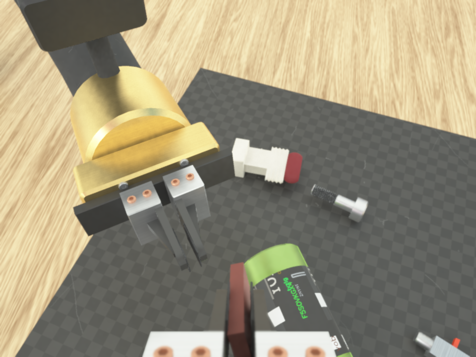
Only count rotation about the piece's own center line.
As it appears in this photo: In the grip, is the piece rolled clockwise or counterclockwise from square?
Counterclockwise

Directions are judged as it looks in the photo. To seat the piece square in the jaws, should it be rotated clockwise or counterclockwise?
Clockwise
